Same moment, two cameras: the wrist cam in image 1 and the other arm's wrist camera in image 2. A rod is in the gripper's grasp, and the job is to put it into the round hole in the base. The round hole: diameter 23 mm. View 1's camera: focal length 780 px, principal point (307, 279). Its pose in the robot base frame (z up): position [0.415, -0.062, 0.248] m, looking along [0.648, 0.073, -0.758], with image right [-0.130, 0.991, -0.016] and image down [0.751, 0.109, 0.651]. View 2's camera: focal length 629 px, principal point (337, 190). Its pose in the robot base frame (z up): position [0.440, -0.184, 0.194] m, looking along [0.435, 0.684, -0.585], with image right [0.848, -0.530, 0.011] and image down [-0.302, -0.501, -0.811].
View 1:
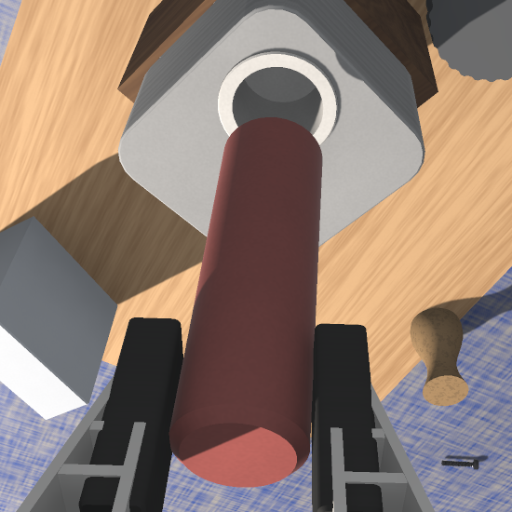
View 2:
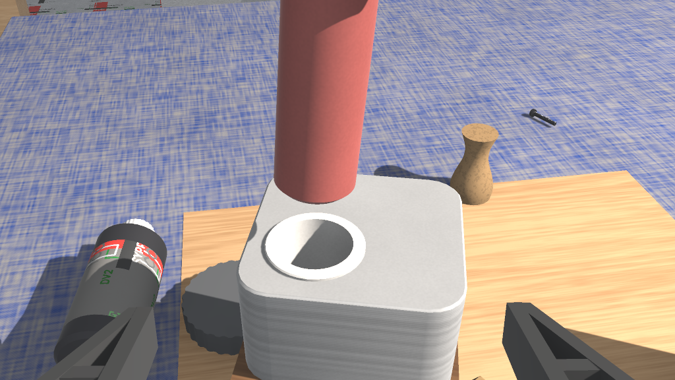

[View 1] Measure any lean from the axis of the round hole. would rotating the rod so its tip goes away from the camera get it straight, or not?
yes
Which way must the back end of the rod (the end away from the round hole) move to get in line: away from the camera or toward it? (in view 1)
Toward it
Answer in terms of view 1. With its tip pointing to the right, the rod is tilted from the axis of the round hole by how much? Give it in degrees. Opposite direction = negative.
1
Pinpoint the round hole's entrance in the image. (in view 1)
(277, 109)
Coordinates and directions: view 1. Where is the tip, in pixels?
(273, 154)
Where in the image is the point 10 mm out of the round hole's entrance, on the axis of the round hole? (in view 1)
(275, 129)
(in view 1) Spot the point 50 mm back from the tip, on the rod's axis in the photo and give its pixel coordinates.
(254, 314)
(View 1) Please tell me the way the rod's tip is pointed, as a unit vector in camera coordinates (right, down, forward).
[0.04, -0.71, 0.70]
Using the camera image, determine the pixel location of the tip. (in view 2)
(314, 184)
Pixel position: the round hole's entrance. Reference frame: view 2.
(315, 242)
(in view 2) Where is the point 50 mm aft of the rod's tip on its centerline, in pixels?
(328, 7)
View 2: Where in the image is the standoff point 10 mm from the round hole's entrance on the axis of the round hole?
(314, 216)
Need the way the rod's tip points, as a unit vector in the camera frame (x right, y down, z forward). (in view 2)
[-0.09, 0.83, 0.56]
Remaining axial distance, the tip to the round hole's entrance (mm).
21 mm
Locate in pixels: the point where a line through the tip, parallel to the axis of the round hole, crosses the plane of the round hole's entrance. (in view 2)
(315, 242)
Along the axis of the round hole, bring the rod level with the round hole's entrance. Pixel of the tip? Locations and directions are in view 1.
(277, 109)
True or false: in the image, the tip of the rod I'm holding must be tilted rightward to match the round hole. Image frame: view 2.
True
